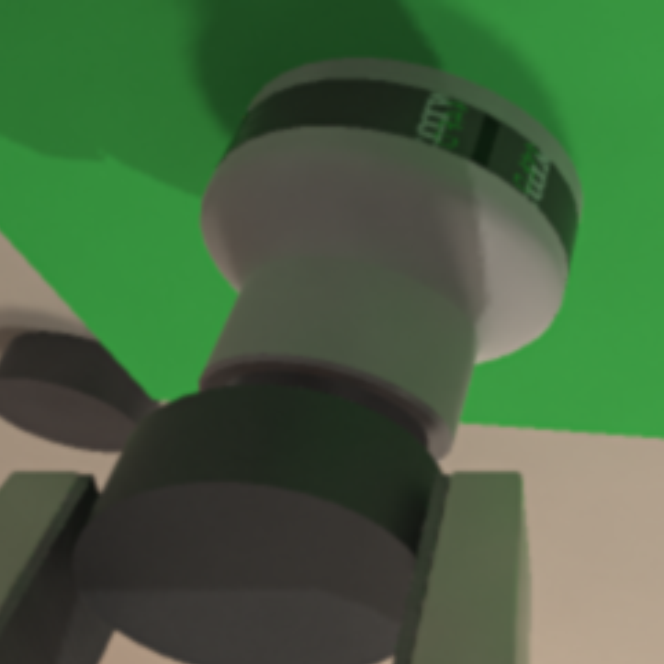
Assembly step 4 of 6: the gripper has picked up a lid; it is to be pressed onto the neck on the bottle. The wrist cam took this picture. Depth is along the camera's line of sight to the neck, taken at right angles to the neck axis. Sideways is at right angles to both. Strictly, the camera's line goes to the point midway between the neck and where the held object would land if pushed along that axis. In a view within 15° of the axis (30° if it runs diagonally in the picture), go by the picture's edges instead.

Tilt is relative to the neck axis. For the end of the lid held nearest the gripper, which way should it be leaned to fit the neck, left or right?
left
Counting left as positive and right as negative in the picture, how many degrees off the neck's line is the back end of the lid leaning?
-2°
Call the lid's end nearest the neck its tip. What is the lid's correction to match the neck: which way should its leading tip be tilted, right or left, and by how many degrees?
Right, 2 degrees
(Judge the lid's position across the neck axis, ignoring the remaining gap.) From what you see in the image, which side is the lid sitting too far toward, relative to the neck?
The left
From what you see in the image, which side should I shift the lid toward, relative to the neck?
The right
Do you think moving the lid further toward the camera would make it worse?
Yes
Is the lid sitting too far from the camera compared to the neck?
No
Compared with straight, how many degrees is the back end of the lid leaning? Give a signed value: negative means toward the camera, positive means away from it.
-14°
